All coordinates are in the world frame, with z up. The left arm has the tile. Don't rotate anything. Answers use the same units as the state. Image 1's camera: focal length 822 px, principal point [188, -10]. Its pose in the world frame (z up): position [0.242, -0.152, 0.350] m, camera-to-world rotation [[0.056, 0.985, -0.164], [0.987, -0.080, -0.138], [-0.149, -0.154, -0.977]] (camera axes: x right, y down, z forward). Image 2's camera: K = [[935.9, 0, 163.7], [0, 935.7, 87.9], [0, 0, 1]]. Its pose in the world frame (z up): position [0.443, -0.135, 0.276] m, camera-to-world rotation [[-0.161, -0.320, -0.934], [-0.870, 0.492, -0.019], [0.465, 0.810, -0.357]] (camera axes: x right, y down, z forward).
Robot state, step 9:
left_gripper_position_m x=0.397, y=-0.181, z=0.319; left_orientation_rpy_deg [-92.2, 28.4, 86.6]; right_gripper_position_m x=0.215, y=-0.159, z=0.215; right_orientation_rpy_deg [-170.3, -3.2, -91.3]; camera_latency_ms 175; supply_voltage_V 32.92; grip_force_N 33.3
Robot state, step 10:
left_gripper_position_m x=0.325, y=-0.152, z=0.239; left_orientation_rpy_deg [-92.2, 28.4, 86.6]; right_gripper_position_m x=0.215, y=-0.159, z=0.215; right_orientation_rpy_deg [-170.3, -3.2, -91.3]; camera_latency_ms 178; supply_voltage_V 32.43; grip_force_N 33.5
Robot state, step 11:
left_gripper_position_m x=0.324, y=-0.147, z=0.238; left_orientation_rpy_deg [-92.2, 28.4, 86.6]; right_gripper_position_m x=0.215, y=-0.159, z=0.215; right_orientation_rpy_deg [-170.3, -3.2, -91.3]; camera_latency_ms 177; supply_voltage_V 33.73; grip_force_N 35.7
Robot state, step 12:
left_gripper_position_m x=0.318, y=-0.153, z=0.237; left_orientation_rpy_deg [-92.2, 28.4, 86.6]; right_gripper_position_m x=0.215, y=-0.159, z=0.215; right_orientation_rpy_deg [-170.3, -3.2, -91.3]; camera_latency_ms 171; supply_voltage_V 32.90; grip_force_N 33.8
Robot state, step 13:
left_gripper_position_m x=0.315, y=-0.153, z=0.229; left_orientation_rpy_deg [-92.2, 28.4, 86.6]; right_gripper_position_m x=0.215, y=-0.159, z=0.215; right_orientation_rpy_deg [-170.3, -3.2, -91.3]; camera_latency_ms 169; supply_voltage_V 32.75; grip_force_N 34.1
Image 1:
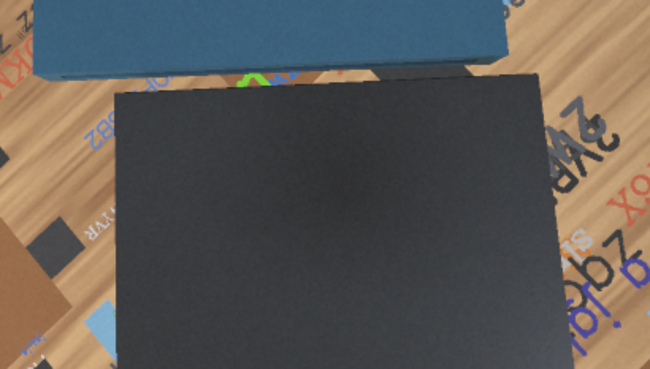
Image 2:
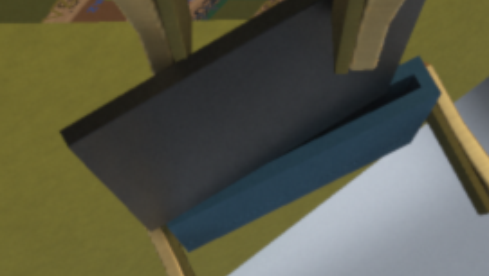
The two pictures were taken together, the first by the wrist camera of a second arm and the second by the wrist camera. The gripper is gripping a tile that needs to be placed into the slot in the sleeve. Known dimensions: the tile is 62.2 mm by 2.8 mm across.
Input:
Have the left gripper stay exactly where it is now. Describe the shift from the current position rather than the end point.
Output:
x=0.000, y=0.000, z=0.000
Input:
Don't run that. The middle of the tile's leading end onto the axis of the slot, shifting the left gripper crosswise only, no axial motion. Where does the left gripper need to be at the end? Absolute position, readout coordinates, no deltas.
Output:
x=0.315, y=-0.161, z=0.228
